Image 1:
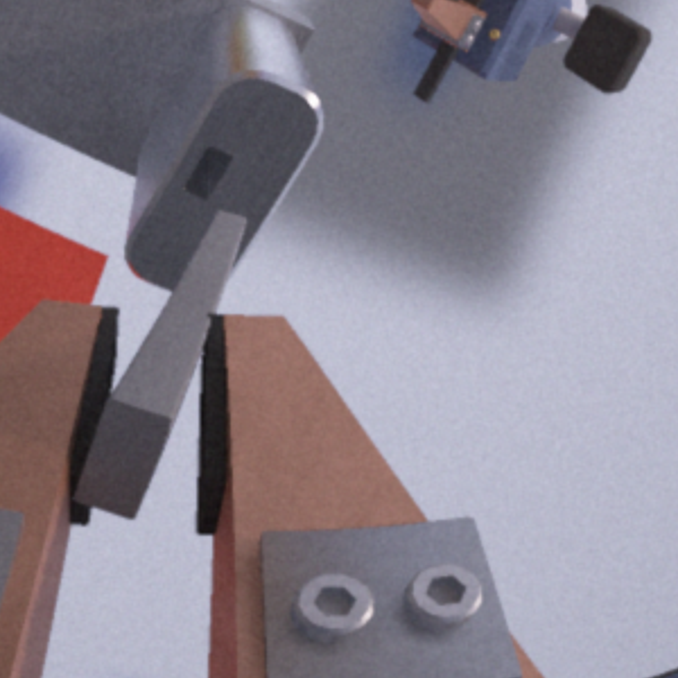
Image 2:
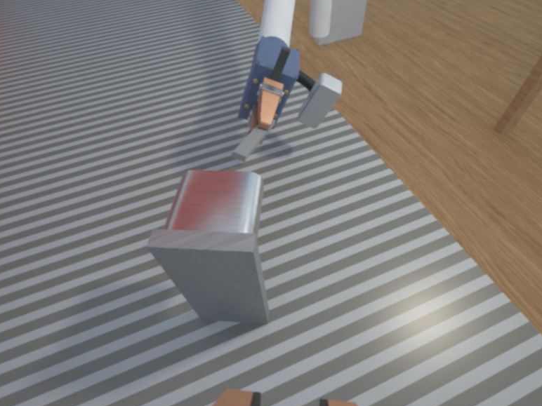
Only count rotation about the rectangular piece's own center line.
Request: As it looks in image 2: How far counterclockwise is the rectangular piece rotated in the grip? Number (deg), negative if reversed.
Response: 11
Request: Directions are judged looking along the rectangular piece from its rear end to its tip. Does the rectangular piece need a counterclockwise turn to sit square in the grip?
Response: yes
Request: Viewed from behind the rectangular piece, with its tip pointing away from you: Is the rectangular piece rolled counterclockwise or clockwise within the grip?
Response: clockwise
